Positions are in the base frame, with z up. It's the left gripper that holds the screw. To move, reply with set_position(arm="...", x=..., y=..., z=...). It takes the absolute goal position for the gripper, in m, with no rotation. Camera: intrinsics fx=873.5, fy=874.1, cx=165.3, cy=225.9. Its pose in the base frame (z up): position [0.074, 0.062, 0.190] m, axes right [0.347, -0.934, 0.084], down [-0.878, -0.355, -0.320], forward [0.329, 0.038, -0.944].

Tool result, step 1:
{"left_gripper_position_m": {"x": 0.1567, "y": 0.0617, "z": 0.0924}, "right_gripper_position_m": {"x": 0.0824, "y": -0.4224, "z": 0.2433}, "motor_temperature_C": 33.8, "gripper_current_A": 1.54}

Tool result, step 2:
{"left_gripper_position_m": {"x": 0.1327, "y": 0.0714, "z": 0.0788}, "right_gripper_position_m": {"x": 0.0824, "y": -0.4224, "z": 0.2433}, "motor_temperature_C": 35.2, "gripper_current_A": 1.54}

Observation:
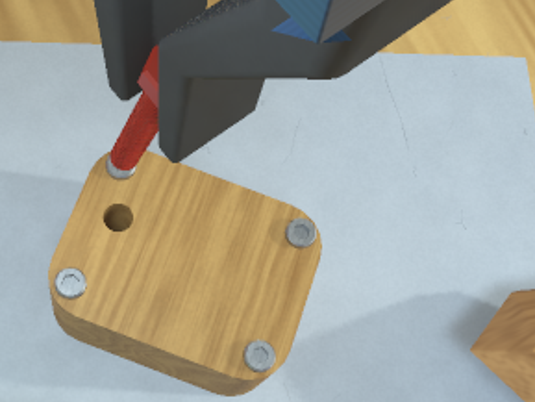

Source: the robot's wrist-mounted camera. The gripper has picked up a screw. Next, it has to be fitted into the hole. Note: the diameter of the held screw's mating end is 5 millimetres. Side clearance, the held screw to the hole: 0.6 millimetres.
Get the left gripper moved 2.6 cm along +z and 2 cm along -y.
set_position(arm="left", x=0.1327, y=0.0514, z=0.1048)
